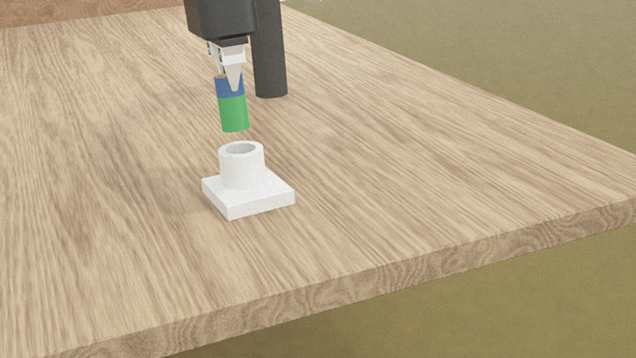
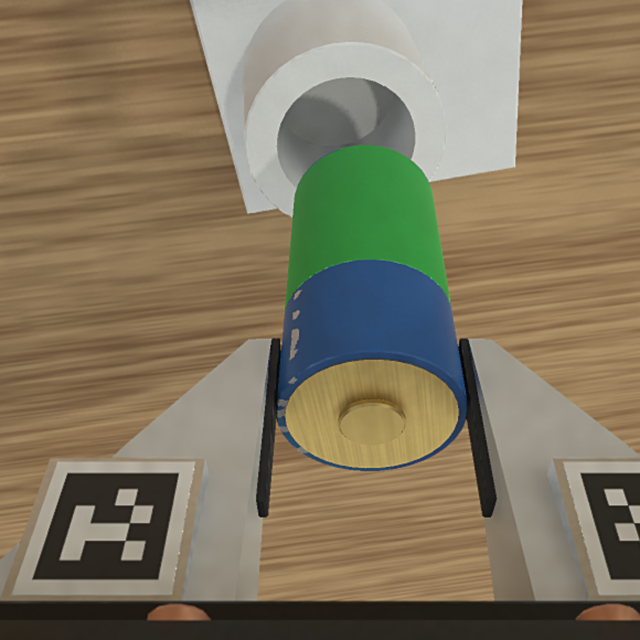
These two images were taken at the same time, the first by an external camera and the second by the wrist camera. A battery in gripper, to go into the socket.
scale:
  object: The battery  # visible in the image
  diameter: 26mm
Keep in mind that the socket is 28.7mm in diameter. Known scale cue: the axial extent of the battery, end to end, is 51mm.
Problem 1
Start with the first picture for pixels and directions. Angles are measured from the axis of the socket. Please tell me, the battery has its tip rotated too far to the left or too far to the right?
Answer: Too far to the right.
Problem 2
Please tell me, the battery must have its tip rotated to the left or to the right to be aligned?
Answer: To the left.
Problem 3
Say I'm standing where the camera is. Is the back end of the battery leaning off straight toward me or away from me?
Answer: Away
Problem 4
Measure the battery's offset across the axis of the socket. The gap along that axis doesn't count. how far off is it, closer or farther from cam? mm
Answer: closer, 1.3 mm
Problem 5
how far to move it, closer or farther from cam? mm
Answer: farther, 1.3 mm
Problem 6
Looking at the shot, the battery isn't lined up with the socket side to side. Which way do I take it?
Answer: Right
